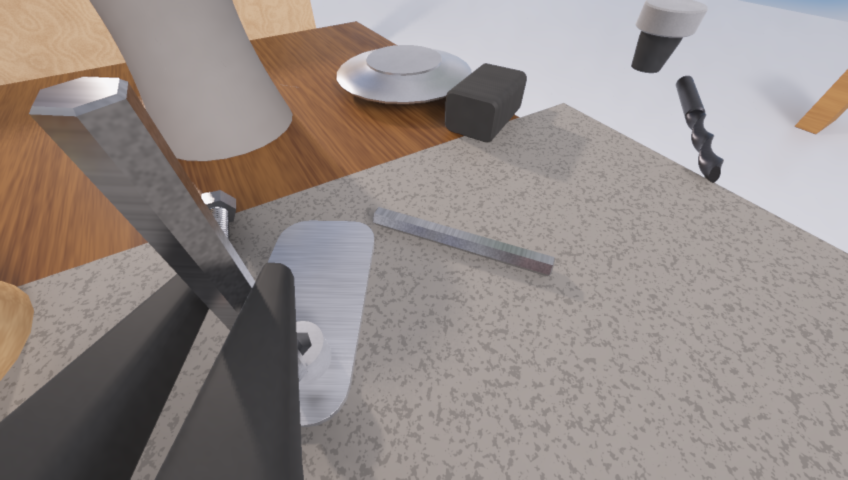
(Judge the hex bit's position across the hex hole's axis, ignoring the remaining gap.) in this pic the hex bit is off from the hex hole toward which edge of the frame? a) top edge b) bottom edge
b

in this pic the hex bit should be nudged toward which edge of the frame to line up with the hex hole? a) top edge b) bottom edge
a

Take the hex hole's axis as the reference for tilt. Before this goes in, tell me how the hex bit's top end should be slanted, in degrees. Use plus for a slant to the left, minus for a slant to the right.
+2.1°
